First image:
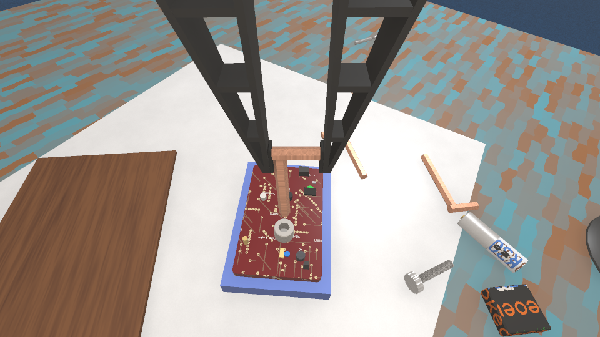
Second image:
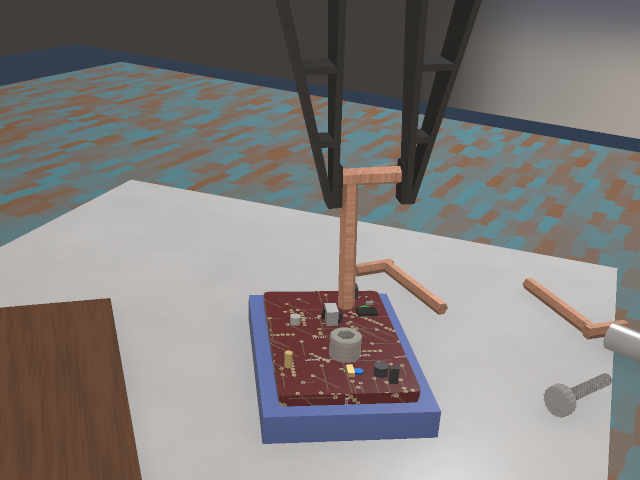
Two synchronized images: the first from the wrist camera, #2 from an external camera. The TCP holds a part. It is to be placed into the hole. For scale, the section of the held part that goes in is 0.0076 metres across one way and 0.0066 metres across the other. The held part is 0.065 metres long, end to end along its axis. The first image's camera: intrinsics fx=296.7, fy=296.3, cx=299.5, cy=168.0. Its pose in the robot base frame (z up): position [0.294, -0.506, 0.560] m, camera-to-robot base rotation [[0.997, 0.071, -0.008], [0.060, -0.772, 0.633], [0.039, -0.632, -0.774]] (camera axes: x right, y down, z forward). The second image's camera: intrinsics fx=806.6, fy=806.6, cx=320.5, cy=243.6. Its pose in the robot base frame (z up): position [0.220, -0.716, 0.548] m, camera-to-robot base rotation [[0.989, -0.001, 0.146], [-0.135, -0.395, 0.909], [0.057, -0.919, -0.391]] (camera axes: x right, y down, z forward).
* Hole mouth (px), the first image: (284, 227)
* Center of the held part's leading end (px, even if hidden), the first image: (284, 212)
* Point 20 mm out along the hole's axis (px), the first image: (284, 212)
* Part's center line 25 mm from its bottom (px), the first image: (283, 192)
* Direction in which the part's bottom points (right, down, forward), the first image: [0.01, 0.63, 0.78]
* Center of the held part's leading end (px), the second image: (346, 306)
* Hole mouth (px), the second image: (346, 334)
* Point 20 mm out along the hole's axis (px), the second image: (349, 294)
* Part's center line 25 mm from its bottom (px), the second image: (347, 255)
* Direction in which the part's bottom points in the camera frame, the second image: [-0.01, 0.92, 0.40]
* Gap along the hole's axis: 11 mm
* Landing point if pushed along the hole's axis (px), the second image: (344, 329)
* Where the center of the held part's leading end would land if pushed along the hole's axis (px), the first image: (284, 221)
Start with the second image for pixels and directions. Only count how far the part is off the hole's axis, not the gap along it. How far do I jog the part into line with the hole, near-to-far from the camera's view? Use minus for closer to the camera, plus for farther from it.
-5 mm
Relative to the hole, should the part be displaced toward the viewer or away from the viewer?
Toward the viewer
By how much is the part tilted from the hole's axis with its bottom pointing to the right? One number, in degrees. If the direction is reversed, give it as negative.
2
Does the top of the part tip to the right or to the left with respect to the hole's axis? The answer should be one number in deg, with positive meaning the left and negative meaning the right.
2
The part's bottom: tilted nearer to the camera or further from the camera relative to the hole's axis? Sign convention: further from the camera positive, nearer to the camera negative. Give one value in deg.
1
